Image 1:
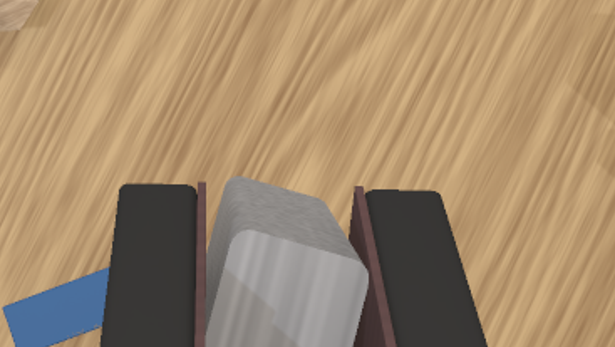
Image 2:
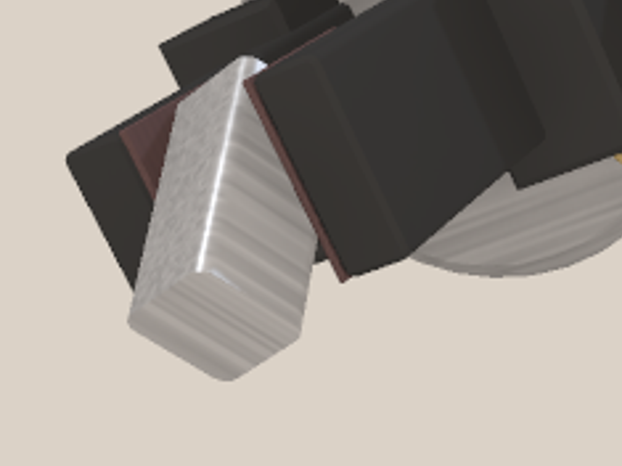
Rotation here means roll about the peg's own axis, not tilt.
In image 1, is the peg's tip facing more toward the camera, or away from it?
Away
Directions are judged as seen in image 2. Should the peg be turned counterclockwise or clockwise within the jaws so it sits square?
Clockwise
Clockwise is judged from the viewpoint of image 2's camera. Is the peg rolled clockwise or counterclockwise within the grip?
Counterclockwise
